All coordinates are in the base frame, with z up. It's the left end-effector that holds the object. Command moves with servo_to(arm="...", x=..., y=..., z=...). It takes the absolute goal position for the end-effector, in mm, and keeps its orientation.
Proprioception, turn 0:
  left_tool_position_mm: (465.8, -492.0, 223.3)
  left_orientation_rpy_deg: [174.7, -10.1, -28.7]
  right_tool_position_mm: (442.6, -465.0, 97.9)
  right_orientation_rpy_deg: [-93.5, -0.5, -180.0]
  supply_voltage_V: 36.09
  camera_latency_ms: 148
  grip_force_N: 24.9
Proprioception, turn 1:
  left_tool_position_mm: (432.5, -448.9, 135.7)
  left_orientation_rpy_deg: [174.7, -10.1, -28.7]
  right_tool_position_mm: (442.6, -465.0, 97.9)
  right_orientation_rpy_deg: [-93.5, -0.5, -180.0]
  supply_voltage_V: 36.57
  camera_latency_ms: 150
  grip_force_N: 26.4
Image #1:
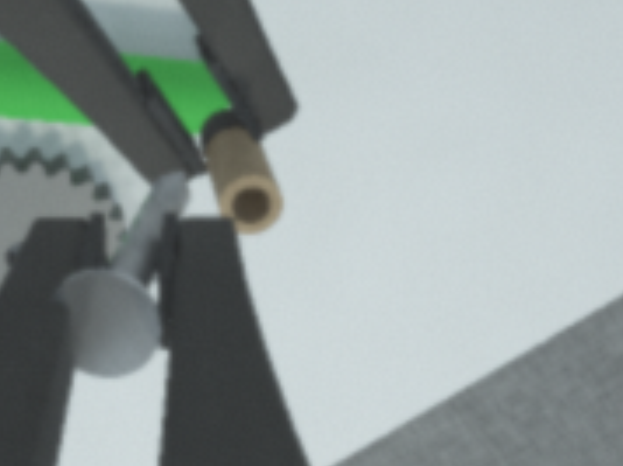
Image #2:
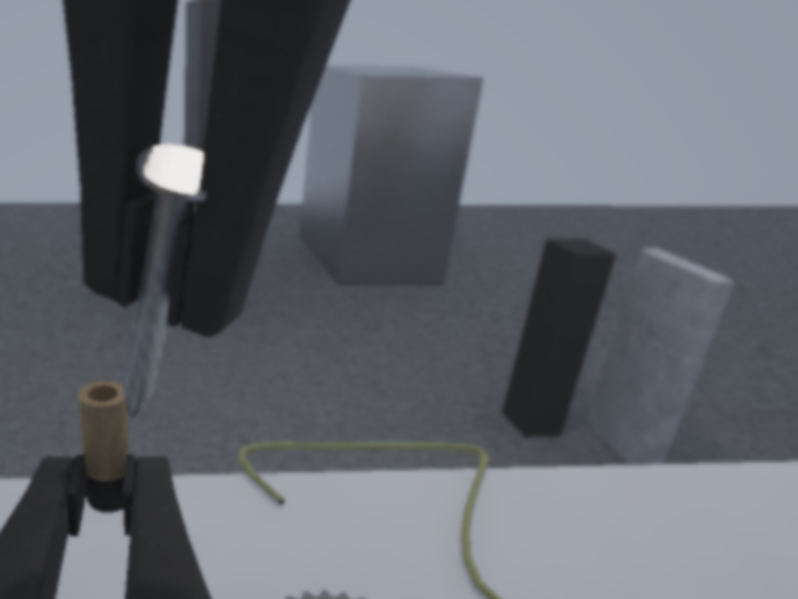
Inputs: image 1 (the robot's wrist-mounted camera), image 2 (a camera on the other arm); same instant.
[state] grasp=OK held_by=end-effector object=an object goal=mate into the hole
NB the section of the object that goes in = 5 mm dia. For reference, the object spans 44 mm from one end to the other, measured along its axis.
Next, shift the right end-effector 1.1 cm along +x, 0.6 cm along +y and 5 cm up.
servo_to(arm="right", x=453.6, y=-459.0, z=147.9)

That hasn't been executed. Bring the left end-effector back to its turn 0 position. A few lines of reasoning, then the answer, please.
Now at (432.5, -448.9, 135.7)
Move by (33.3, -43.1, 87.6)
x: 432.5 + 33.3 = 465.8
y: -448.9 - 43.1 = -492.0
z: 135.7 + 87.6 = 223.3
=> servo_to(arm="left", x=465.8, y=-492.0, z=223.3)
